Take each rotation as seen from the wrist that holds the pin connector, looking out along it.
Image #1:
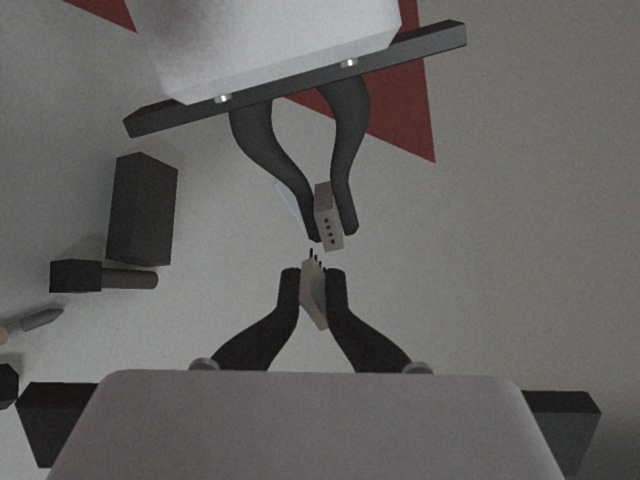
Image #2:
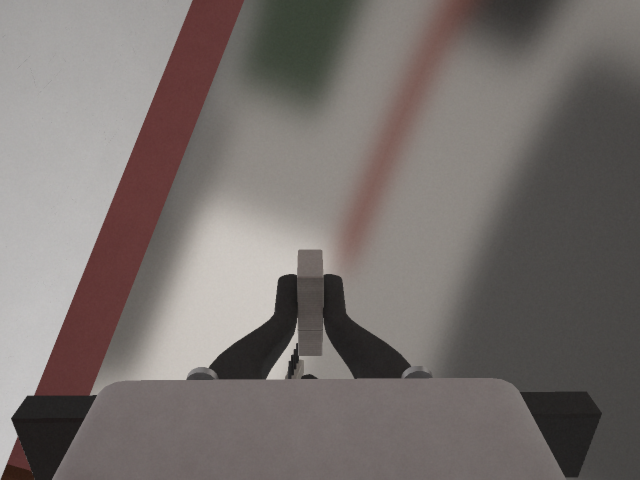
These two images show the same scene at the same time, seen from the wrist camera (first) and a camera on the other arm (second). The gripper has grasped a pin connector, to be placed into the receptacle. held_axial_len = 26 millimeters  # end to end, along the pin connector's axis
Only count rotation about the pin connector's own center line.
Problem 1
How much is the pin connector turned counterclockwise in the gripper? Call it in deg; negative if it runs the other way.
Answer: 31
